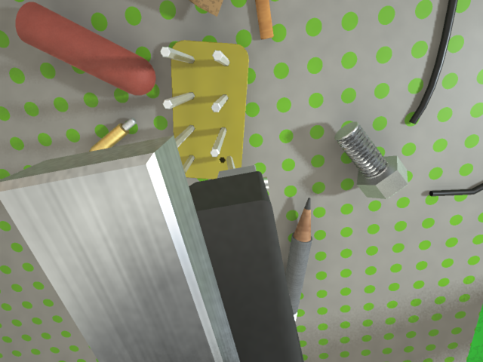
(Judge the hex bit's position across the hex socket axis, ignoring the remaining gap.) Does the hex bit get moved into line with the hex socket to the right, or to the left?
left
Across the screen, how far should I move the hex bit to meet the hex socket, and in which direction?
5.2 mm to the left
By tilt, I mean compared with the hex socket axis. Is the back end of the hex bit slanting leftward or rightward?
It slants rightward.
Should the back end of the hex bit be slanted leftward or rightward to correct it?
It should be slanted leftward.
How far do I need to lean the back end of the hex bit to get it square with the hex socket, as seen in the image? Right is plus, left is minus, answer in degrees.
-7°
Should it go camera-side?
No.
